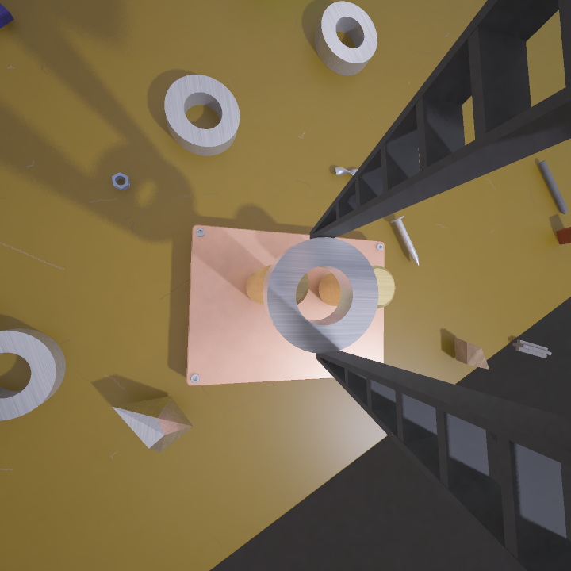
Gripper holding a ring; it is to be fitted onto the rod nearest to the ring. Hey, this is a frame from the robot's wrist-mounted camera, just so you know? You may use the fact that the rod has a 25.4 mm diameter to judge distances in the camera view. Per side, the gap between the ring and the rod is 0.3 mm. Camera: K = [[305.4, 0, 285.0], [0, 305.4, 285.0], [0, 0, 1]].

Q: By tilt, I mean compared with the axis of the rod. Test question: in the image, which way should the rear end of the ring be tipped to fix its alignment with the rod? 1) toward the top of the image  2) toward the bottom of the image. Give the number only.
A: 1
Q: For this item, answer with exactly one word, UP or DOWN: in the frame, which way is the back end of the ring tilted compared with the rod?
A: DOWN
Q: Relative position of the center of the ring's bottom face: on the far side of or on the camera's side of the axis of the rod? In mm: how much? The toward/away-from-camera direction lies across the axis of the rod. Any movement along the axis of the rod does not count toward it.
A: 8 mm to the far side
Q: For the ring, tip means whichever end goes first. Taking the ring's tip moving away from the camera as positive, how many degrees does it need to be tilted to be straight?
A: -6°
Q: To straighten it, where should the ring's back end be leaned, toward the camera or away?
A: It should be leaned away from the camera.
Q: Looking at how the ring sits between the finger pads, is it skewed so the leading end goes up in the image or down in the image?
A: up
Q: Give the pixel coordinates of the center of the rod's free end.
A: (288, 283)
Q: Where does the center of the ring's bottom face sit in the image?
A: (315, 293)
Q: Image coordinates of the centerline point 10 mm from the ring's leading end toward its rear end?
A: (321, 295)
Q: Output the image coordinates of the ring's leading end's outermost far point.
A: (364, 289)
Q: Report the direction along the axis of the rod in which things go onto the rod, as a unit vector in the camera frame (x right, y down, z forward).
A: [-0.29, 0.04, 0.96]
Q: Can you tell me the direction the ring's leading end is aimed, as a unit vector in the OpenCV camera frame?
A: [-0.19, -0.04, 0.98]
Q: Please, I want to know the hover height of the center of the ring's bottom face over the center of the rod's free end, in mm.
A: 16
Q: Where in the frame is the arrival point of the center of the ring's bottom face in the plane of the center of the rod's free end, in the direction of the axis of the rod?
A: (303, 293)
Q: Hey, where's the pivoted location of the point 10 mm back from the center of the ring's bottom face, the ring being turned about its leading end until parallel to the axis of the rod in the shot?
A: (323, 293)
